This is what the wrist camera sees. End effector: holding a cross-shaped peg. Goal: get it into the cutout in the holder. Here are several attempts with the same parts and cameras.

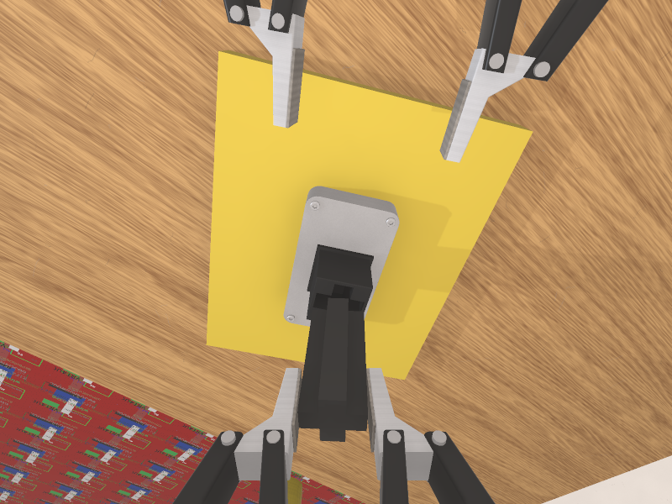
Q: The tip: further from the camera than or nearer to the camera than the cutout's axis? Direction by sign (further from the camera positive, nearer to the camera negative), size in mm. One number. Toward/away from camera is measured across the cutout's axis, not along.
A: 0.0
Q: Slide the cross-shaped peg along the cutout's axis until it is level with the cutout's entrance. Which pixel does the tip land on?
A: (338, 304)
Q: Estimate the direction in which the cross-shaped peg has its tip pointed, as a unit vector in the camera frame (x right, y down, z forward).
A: [0.05, -0.53, 0.85]

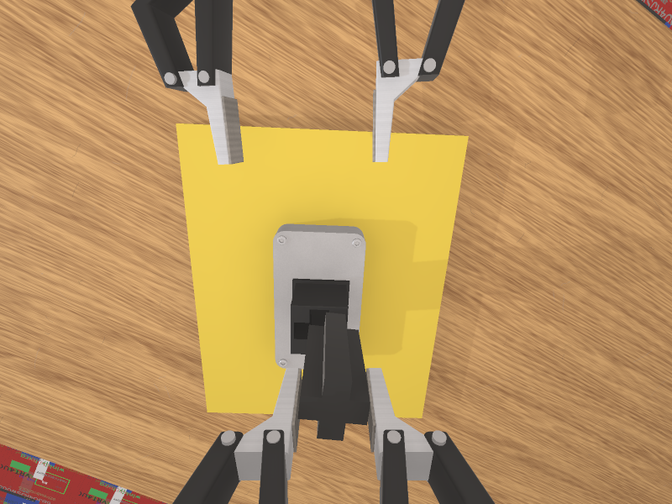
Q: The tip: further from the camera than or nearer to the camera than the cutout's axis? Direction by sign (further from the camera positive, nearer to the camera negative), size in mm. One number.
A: 1.1
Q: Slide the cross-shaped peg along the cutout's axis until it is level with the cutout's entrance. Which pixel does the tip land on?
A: (332, 333)
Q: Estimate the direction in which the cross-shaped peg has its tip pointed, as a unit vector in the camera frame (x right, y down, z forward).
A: [-0.01, -0.26, 0.97]

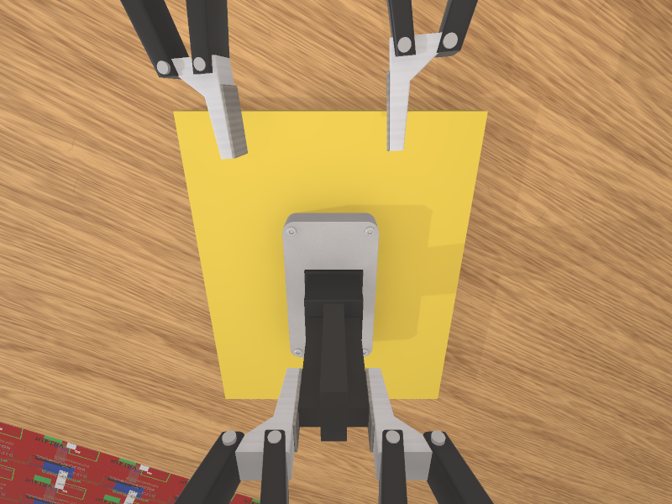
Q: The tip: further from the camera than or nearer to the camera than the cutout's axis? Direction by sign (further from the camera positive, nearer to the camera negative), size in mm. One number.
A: 0.0
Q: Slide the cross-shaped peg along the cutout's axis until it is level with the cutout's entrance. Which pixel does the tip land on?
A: (333, 324)
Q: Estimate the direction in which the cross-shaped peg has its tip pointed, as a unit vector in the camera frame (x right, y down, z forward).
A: [0.00, -0.42, 0.91]

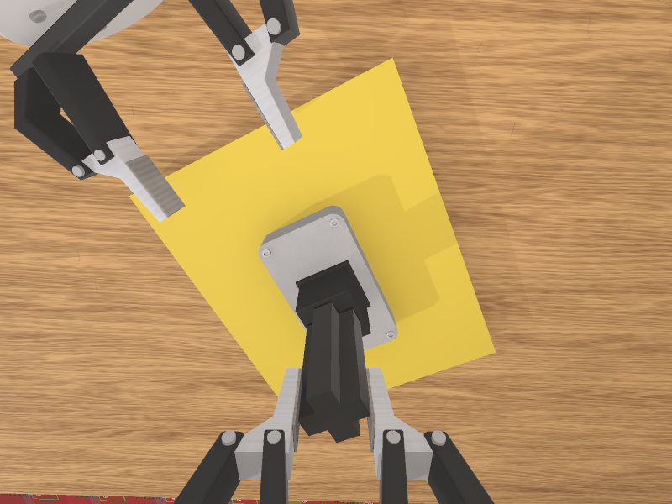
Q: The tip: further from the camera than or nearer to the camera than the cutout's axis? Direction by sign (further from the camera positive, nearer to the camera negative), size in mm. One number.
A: -0.1
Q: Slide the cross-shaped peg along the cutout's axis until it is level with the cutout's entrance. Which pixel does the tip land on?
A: (333, 322)
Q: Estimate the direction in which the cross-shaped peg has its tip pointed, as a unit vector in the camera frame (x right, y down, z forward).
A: [0.00, -0.42, 0.91]

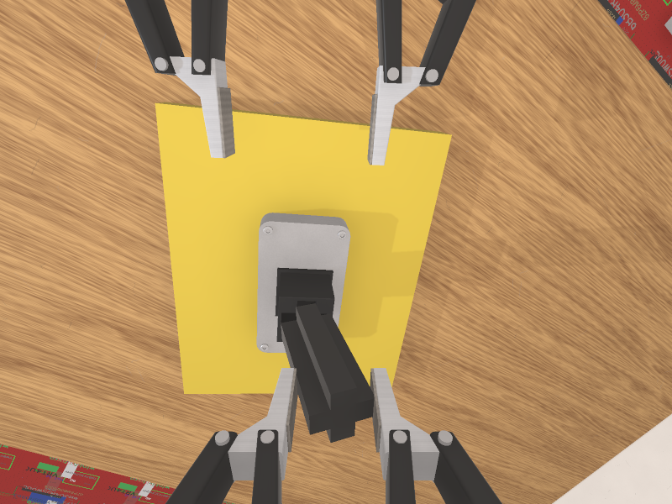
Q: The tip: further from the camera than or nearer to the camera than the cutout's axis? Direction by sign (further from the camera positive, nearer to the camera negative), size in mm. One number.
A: -5.6
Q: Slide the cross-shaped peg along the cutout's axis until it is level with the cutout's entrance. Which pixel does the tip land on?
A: (305, 312)
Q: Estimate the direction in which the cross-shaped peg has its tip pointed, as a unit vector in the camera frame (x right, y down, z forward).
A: [-0.31, -0.42, 0.85]

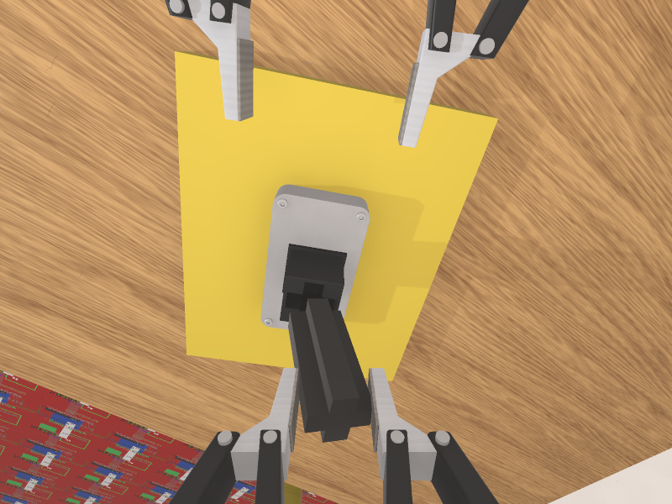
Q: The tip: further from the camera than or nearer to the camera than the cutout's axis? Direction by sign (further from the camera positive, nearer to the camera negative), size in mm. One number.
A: 3.3
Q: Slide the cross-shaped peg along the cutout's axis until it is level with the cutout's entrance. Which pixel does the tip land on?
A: (315, 308)
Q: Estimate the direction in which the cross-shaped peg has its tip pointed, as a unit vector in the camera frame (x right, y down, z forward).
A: [-0.22, -0.53, 0.82]

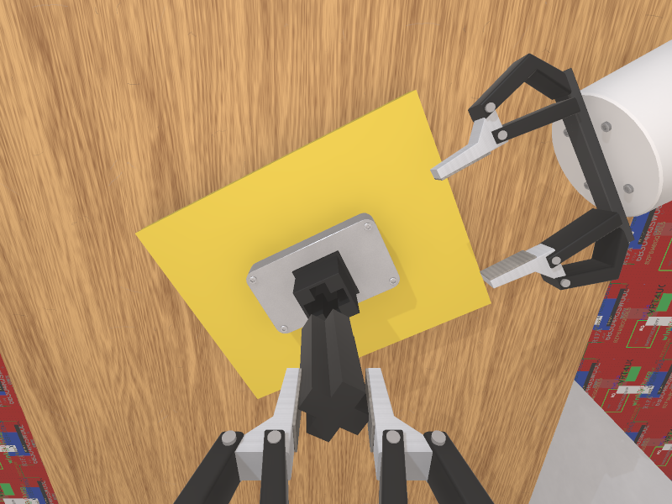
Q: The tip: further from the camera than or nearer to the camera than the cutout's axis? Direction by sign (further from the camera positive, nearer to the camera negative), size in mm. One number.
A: 1.9
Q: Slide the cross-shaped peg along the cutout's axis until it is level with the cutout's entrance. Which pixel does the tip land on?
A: (327, 306)
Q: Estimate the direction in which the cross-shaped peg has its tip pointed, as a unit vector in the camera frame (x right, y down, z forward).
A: [-0.06, -0.31, 0.95]
